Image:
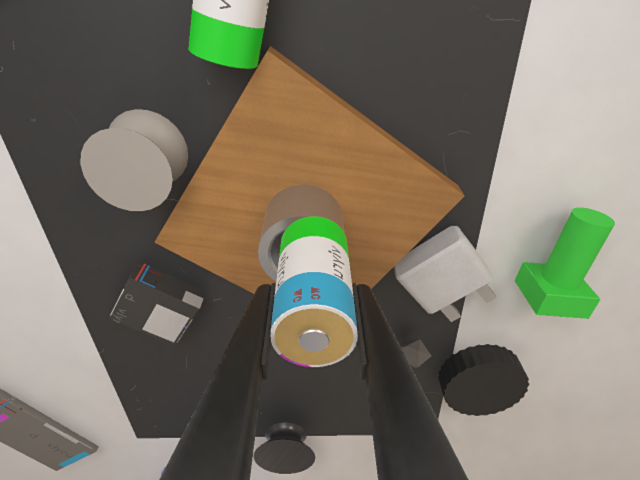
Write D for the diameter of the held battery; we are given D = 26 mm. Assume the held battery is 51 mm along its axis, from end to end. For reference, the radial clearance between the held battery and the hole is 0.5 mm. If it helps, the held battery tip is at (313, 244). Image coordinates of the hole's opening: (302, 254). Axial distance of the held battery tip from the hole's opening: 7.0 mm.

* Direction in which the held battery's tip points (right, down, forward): [0.00, -0.55, 0.83]
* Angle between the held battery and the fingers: 0.0 deg
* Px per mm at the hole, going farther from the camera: 1.9
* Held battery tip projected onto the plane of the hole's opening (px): (314, 235)
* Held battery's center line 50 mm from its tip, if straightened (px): (313, 337)
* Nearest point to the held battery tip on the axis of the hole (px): (302, 264)
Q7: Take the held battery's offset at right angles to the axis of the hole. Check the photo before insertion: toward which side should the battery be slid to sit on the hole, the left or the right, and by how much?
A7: The left, 5 mm
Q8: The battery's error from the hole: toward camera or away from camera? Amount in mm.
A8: Toward camera, 10 mm.
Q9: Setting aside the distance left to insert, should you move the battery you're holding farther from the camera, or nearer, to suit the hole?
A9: Farther
